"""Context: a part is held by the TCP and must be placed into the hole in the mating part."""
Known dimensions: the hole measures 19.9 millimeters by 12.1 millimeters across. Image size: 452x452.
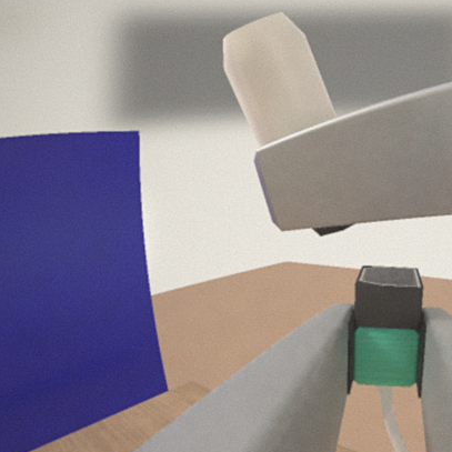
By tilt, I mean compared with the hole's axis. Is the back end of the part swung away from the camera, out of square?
No
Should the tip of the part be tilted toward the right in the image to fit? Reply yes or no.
no
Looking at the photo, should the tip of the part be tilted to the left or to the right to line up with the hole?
To the left.
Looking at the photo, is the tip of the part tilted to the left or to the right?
To the right.
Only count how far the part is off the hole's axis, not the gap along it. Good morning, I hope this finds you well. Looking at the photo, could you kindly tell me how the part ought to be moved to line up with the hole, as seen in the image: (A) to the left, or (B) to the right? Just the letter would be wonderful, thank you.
B
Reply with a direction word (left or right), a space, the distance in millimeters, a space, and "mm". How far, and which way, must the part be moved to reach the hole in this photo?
right 13.8 mm
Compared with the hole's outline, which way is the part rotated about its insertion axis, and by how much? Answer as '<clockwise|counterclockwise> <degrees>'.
counterclockwise 26
